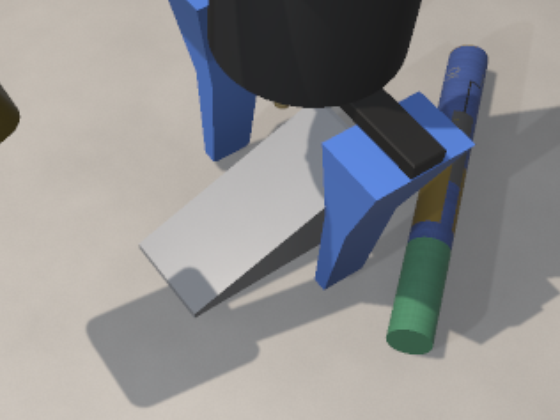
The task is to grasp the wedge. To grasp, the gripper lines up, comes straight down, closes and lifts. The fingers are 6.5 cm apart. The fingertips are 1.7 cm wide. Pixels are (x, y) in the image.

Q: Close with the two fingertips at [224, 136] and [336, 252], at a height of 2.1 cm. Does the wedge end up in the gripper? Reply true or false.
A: true
